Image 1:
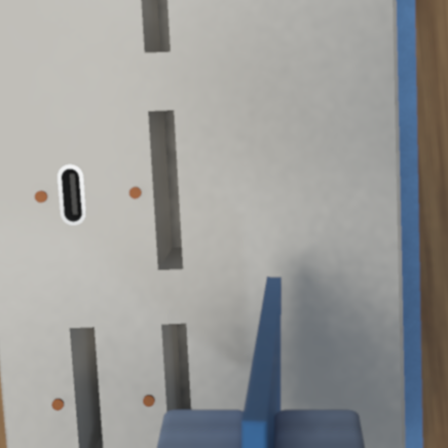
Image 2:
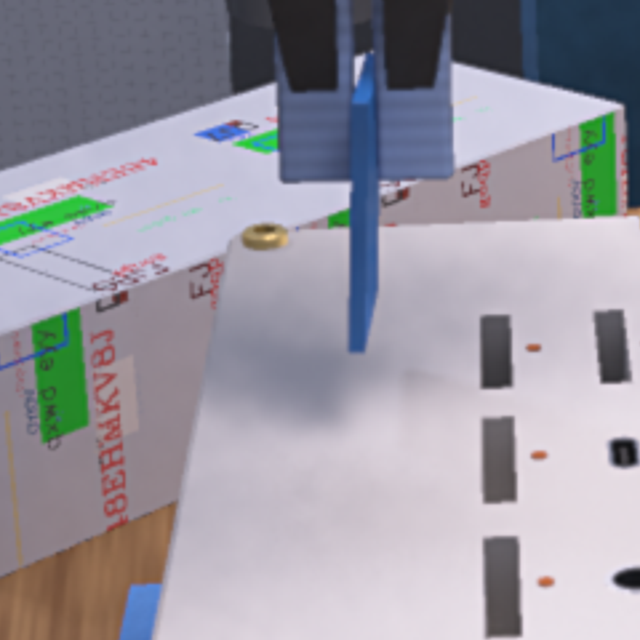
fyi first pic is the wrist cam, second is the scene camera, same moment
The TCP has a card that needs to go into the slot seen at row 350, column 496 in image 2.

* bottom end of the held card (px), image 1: [274, 354]
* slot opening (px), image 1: [178, 398]
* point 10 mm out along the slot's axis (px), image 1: [166, 437]
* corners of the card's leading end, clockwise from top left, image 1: [266, 276], [281, 276], [281, 429], [267, 428]
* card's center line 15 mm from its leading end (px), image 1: [267, 421]
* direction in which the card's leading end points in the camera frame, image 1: [0.06, -0.13, 0.99]
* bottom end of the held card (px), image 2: [363, 322]
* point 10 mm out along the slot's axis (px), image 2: [493, 279]
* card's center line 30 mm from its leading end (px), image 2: [366, 92]
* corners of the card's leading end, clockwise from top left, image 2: [361, 292], [378, 292], [365, 353], [347, 353]
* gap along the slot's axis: 9 mm
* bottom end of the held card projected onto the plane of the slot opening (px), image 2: [367, 391]
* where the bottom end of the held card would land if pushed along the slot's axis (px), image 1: [273, 325]

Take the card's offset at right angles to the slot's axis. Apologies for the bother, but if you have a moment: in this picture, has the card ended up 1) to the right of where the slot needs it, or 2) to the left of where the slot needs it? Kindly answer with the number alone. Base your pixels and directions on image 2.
2

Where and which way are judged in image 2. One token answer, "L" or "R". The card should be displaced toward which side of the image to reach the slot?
R

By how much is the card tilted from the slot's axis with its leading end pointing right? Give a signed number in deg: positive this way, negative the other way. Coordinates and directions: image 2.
-4

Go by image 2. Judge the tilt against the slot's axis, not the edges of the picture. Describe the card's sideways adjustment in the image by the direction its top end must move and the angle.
Left, 4°

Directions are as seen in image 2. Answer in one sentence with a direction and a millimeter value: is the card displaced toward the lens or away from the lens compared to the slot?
It is displaced 12 mm toward the lens.

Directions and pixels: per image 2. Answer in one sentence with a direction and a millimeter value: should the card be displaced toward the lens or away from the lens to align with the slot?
It should be displaced 12 mm away from the lens.

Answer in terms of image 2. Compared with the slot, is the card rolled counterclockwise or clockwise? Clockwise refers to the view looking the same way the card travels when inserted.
clockwise

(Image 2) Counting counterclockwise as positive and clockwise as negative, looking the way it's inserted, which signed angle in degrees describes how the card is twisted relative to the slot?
-2°

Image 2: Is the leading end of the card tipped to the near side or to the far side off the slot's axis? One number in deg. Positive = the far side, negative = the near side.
-2
